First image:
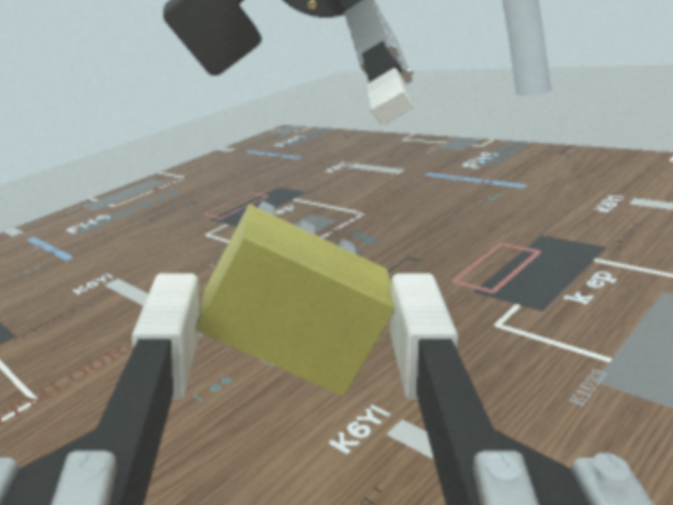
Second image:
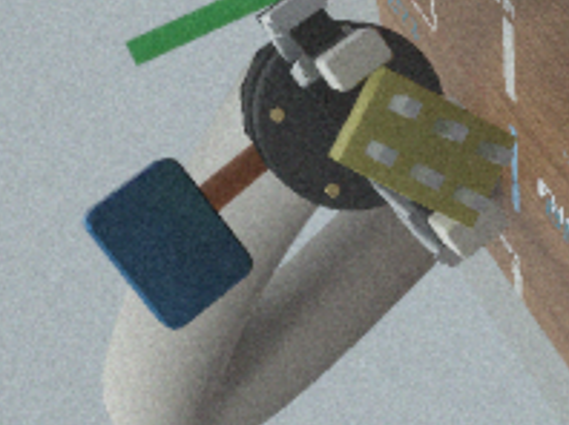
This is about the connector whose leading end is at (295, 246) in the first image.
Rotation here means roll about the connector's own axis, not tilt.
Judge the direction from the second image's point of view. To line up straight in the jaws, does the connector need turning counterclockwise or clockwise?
clockwise
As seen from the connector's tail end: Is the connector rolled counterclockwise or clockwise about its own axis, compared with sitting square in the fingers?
clockwise
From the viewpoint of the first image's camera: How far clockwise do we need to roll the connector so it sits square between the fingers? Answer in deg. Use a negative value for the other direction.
-26.9
